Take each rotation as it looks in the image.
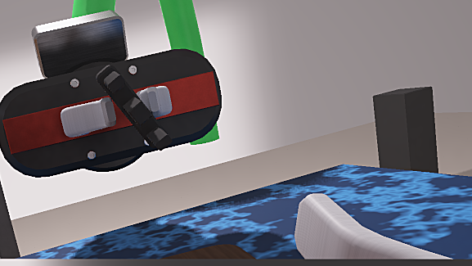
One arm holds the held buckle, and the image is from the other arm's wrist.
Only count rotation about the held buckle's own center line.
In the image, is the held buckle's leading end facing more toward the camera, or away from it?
toward
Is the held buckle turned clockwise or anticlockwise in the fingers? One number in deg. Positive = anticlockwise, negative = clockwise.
28
